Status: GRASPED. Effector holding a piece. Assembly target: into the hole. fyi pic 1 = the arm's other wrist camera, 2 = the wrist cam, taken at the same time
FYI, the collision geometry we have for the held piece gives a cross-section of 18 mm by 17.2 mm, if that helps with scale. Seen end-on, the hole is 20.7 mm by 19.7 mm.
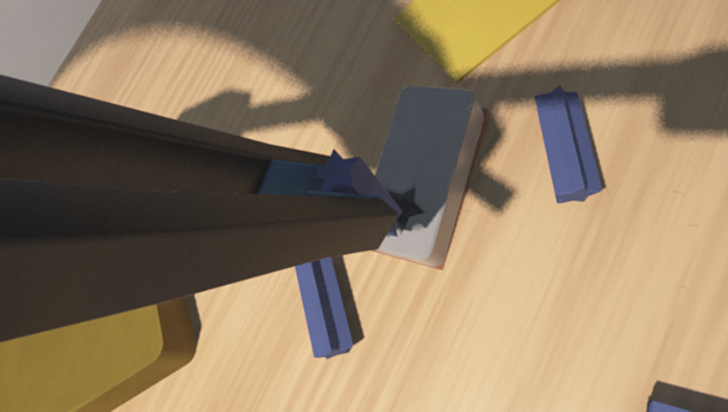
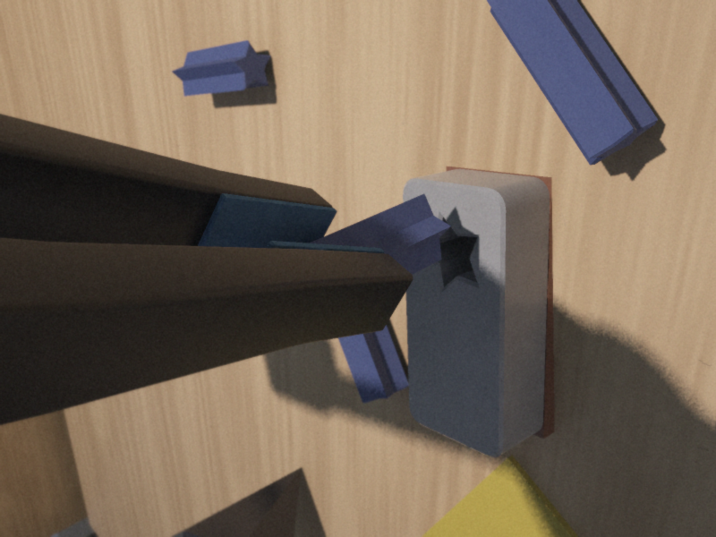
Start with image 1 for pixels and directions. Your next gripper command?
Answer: Tilt the piece's rear end 3.8 degrees to the left and 7.3 degrees toward the bottom of the picture, pivoting on its tip. Twist it 25.3 degrees anticlockwise, as seen from its rear end. Shift the piece 4 mm to the right and 9 mm toward the top of the picture. Then slide it straight in.
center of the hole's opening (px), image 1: (401, 207)
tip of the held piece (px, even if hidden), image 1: (383, 223)
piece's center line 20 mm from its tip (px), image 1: (365, 204)
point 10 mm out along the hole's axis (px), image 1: (392, 200)
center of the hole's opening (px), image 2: (450, 255)
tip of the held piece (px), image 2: (426, 226)
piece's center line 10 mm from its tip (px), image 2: (399, 239)
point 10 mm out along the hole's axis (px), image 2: (425, 263)
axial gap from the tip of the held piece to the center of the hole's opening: 10 mm
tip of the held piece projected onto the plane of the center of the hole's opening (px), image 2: (452, 219)
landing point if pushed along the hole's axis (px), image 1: (392, 229)
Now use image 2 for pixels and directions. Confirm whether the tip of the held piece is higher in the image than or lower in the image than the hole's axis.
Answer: higher
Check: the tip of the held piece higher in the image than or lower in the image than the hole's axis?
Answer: higher
